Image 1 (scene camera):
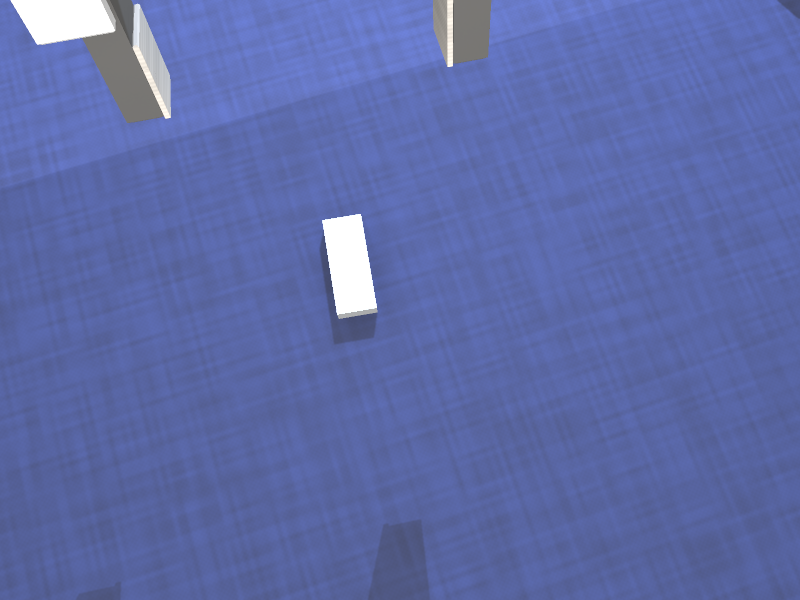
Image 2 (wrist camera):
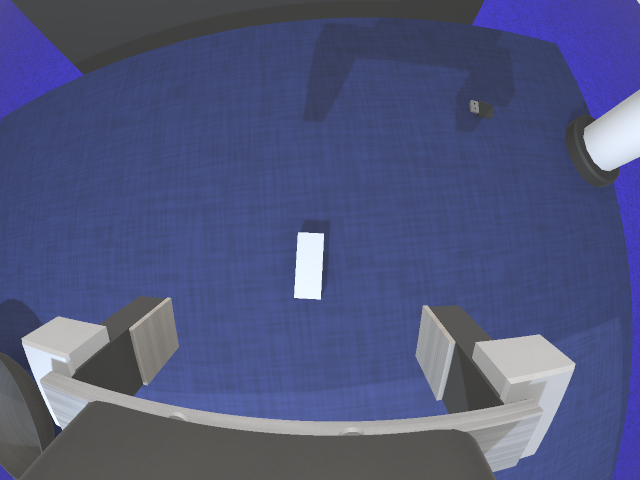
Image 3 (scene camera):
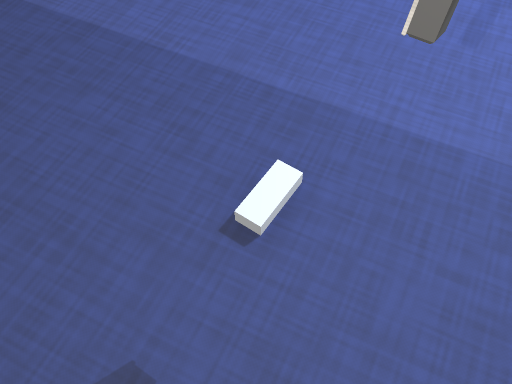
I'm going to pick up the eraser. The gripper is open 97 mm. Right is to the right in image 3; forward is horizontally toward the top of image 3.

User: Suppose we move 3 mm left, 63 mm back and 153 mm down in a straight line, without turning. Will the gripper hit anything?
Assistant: Yes
